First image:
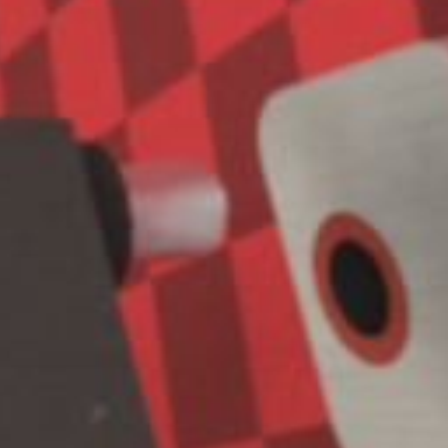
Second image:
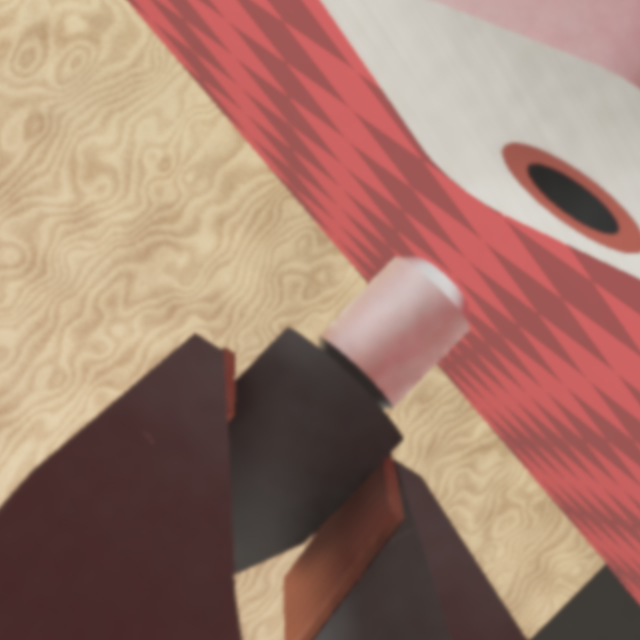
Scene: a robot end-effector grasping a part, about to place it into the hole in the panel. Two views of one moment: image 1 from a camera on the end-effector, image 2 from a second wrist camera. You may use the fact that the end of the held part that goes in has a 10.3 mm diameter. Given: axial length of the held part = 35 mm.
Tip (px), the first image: (208, 207)
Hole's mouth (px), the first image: (358, 288)
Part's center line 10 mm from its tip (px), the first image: (127, 214)
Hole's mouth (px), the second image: (572, 198)
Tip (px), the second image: (442, 283)
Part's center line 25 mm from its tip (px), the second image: (267, 464)
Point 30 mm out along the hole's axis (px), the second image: (379, 455)
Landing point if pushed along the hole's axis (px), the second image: (507, 196)
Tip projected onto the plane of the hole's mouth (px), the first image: (294, 187)
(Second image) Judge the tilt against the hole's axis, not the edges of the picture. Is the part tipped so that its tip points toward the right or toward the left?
Its tip points toward the right.
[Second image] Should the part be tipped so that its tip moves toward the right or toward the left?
Its tip should move toward the left.
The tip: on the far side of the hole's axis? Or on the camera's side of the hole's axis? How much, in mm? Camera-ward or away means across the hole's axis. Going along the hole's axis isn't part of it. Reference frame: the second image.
Far side, 12 mm
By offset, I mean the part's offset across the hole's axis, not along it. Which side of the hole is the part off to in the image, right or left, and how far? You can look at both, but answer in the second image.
Left, 5 mm
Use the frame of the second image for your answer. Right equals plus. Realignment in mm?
5 mm
